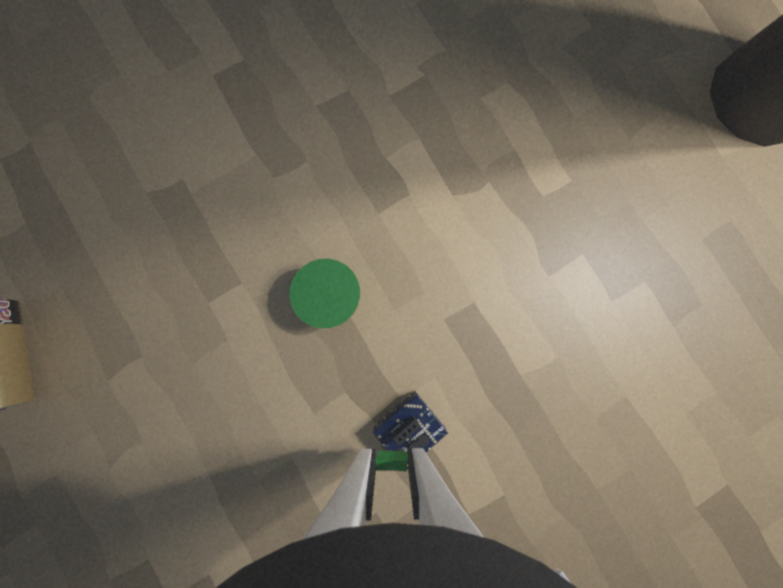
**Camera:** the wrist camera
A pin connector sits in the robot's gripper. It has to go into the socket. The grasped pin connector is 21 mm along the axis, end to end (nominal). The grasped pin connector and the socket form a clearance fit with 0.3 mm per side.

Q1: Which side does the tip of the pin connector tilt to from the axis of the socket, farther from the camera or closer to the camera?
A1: Farther
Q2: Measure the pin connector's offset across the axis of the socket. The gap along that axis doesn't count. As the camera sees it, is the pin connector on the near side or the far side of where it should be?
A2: the far side
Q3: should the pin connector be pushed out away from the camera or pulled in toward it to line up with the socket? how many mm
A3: pulled in toward the camera, 7.2 mm
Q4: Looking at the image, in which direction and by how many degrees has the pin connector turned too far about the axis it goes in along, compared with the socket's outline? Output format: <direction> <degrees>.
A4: clockwise 39
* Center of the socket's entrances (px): (406, 433)
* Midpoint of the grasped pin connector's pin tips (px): (393, 450)
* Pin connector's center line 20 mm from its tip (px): (391, 465)
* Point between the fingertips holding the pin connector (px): (391, 457)
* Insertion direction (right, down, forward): [-0.01, 0.08, 1.00]
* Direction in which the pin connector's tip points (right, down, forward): [0.07, 0.17, 0.98]
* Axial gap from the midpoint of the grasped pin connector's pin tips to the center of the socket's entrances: 0.0028 m
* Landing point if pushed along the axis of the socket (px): (393, 448)
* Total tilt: 7°
